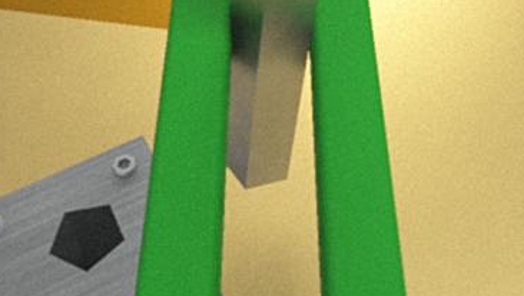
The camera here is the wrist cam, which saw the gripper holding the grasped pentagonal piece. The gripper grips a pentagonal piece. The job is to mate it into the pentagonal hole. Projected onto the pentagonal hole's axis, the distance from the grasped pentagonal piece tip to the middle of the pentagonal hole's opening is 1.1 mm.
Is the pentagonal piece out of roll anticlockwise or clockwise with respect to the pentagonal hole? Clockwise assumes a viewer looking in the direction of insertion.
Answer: Clockwise
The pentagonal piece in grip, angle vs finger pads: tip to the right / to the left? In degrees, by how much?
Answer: 4° left
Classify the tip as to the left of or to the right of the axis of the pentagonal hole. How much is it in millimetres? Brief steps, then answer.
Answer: Tip at (257, 159), pentagonal hole at (87, 235)
Gap along the axis ≈ 1.1 mm
Pushed straight in, it lands at (257, 162)
Its miss has a component of 184.0 px to the right
Scale that way ≈ 5.76 px/mm
Offset = 184.0 / 5.76 = 31.9 mm
Answer: 31.9 mm right
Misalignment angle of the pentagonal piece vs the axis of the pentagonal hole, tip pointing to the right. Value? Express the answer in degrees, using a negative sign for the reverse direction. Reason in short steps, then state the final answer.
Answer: Tip at (257, 159)
30 mm back along its center line: (270, 52)
If it were straight, that would be at (240, 47)
The difference has a component of 25.4 px to the right
At about 6.38 px/mm, that's 25.4 / 6.38 = 4.0 mm
Its back end leans asin(4.0 / 30) = 8° that way, so its tip points to the left
Answer: -8
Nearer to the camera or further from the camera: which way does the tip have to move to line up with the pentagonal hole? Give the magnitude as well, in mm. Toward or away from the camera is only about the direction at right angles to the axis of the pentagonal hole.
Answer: 3.8 mm nearer
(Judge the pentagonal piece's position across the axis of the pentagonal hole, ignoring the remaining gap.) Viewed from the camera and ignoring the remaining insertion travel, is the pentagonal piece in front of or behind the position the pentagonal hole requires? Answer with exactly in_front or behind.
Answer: behind
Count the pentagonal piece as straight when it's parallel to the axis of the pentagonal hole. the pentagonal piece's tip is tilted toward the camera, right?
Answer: no
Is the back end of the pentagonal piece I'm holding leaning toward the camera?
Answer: Yes.
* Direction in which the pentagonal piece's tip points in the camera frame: [-0.08, 0.69, 0.72]
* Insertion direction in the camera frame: [0.07, 0.72, 0.69]
